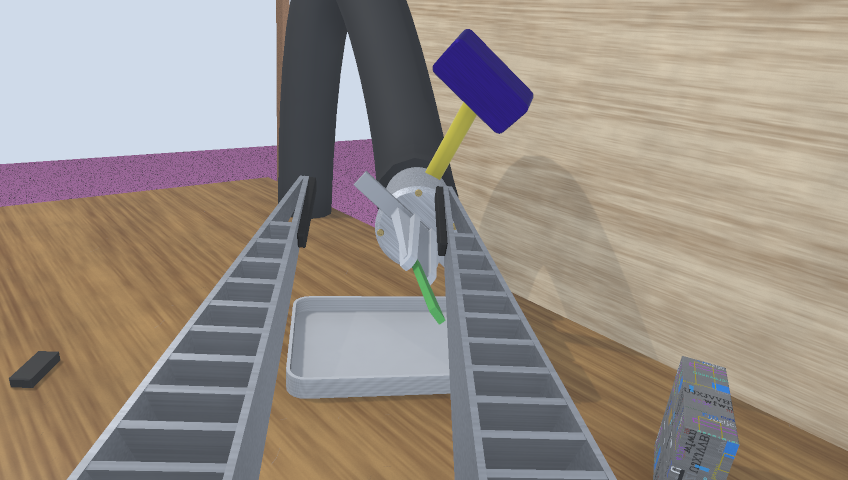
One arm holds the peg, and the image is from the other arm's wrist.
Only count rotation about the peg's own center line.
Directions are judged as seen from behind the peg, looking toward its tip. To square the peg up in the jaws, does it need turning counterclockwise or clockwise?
Clockwise
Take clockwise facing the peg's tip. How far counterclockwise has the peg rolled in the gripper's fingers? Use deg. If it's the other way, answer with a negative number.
-12
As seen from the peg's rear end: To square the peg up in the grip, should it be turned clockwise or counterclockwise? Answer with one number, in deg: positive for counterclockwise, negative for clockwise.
-12
